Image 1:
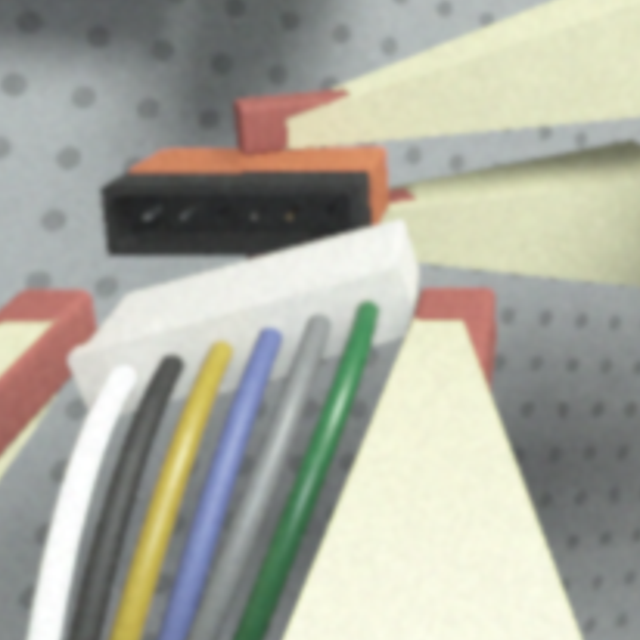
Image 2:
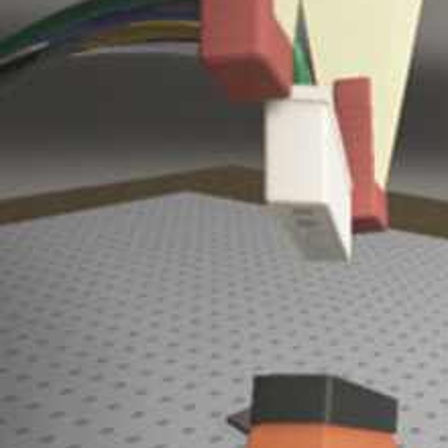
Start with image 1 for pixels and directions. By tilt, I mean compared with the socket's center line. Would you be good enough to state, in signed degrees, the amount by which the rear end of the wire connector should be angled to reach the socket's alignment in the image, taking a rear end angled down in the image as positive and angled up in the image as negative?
-2°

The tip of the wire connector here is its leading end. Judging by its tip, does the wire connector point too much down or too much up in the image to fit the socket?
up

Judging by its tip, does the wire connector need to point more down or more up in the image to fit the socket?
down

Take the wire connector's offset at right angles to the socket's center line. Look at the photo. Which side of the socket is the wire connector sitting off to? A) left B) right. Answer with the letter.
B

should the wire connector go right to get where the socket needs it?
no

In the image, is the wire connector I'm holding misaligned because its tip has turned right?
No

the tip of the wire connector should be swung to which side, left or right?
right

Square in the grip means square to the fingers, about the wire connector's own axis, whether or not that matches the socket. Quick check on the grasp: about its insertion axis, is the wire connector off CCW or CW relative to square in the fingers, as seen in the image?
CCW

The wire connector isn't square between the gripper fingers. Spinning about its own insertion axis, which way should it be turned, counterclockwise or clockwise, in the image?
clockwise

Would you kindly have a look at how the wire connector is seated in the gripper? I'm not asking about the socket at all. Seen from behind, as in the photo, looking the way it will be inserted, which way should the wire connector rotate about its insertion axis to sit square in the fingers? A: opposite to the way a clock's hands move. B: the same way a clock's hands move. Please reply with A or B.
B

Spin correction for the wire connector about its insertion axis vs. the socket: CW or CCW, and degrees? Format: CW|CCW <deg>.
CW 13
